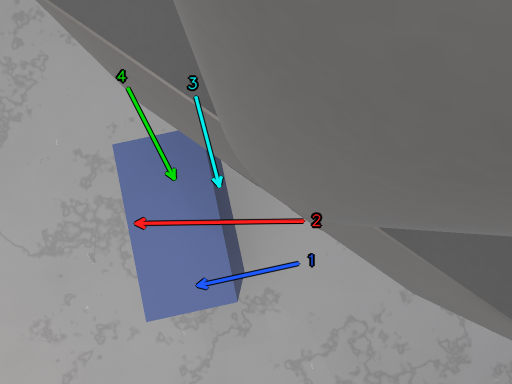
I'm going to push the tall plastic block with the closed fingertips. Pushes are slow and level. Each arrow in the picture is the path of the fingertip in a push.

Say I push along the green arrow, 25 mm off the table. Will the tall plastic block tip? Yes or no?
No

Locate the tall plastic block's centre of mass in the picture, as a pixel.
(192, 221)
